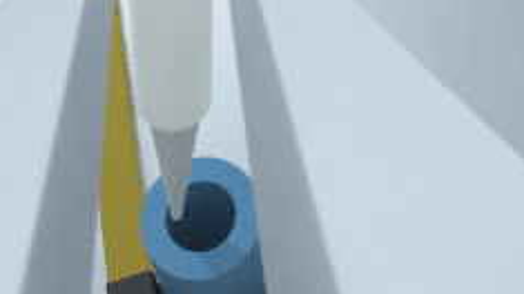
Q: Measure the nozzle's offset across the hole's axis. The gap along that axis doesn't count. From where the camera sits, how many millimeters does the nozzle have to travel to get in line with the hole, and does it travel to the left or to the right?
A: 4.1 mm, to the right
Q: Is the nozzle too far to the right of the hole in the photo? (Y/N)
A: N
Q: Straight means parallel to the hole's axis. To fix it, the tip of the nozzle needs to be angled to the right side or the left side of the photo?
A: It needs to be angled to the right side.
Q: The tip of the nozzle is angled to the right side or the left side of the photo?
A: It is angled to the left side.
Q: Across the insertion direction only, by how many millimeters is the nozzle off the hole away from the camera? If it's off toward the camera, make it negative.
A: +1.8 mm
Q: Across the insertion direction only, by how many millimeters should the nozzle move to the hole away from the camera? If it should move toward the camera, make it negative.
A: -1.8 mm
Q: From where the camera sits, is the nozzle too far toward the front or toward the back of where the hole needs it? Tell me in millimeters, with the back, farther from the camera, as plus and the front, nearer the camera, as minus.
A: +1.8 mm
